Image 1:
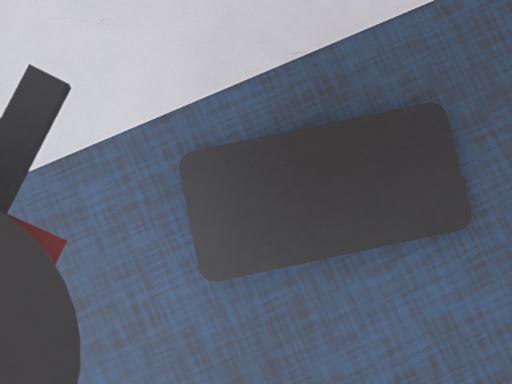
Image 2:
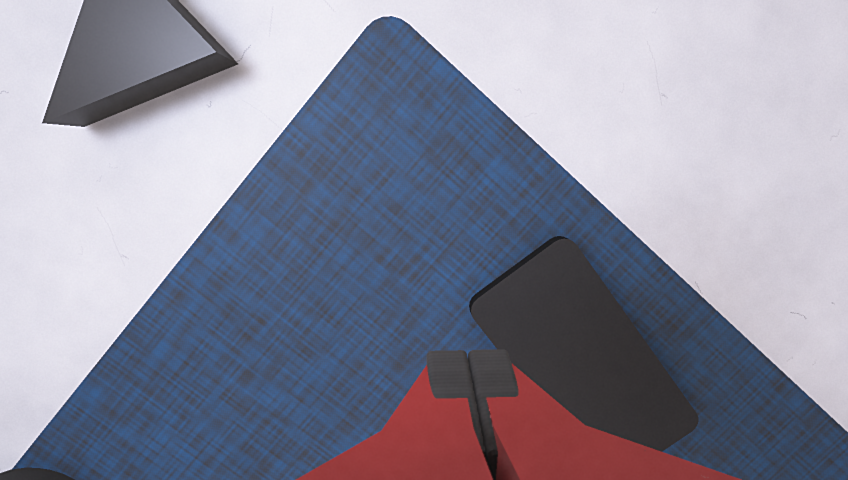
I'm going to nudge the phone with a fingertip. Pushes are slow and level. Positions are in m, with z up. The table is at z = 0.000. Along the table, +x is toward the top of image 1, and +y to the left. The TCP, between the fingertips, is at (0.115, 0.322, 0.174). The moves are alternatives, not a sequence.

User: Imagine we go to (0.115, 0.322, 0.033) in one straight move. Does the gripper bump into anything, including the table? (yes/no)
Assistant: no

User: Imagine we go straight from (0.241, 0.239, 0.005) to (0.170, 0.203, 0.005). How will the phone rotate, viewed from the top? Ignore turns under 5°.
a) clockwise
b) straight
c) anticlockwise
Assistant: a

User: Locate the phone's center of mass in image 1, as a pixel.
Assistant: (323, 191)

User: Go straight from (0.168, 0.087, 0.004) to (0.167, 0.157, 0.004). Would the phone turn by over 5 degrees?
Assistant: No

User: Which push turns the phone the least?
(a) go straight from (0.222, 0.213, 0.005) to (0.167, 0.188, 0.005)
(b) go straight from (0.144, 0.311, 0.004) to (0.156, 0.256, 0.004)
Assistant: (b)

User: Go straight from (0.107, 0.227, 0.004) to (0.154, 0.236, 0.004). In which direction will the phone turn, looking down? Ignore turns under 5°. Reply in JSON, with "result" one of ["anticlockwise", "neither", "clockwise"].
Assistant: {"result": "clockwise"}

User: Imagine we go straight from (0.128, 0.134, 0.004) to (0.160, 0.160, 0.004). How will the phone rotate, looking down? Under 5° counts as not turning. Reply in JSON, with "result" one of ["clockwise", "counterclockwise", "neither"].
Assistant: {"result": "counterclockwise"}

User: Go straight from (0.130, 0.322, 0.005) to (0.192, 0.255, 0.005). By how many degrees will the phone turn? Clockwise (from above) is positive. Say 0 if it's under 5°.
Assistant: 24

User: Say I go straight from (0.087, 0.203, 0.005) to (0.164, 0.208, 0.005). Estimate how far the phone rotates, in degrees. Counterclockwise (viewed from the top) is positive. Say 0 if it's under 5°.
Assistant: 0

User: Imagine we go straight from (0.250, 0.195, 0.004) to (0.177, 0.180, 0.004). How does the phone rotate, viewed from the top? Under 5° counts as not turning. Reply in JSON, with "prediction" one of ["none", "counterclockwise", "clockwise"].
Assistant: {"prediction": "clockwise"}

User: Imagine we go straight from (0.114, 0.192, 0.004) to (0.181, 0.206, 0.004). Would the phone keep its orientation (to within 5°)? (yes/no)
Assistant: no

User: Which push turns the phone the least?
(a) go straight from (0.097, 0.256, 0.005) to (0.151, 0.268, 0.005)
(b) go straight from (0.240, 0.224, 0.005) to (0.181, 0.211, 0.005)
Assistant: (b)
